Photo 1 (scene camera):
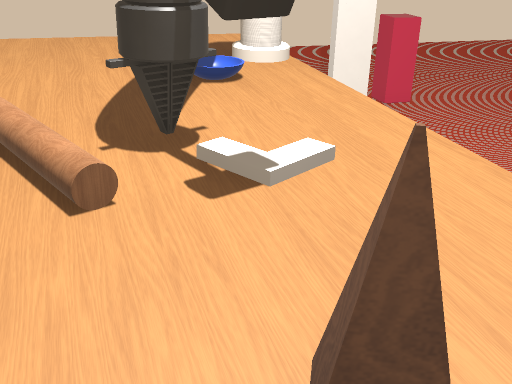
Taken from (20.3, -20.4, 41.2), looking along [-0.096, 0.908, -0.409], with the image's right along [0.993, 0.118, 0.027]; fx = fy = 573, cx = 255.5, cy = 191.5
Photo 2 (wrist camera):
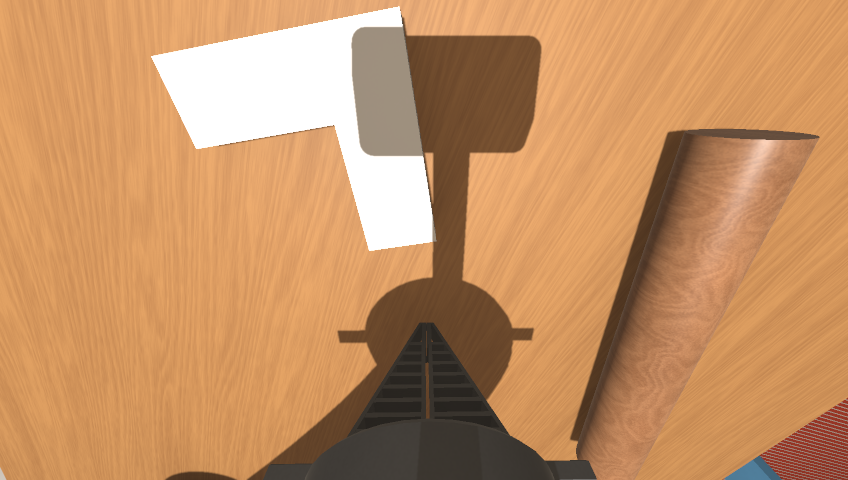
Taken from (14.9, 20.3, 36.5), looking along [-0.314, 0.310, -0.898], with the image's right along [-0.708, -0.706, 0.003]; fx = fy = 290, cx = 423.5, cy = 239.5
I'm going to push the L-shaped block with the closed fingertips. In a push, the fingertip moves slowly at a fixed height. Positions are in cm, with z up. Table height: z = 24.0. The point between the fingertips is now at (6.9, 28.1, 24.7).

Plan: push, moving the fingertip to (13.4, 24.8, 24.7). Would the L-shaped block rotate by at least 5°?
No

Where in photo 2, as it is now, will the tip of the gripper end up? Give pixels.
(373, 207)

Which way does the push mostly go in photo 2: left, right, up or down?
up
